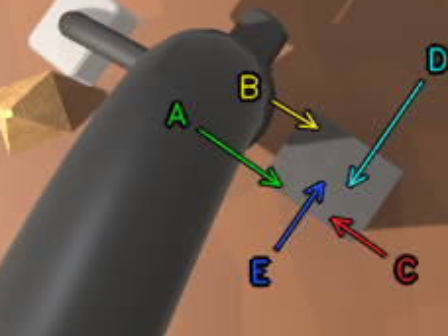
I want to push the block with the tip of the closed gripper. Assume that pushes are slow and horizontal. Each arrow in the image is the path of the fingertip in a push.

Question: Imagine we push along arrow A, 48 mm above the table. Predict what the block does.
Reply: It slides, and turns counterclockwise by about 10° (seen from above).
